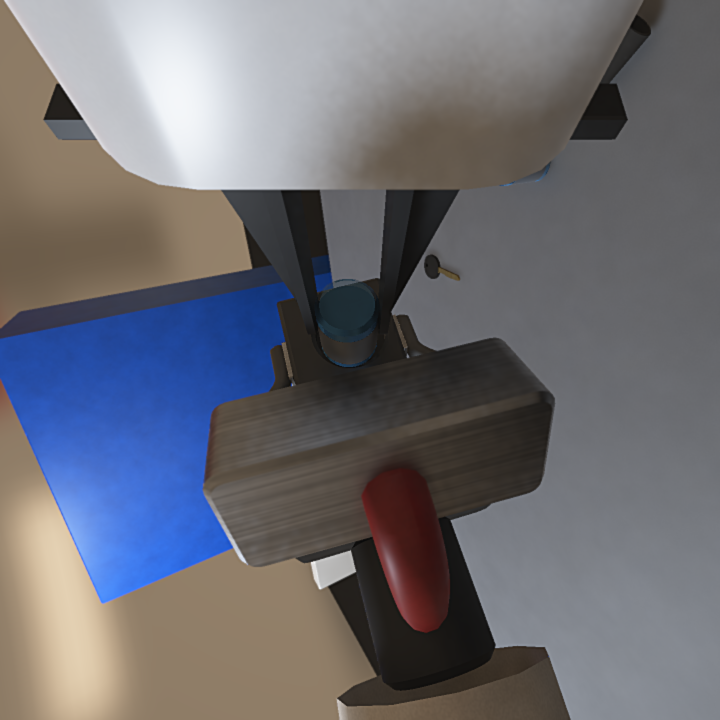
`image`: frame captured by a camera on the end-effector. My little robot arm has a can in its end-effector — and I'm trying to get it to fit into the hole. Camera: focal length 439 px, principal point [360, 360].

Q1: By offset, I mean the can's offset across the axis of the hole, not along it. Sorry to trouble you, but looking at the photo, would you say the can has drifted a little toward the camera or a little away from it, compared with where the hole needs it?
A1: toward

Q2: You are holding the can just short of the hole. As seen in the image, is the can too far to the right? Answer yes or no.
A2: No
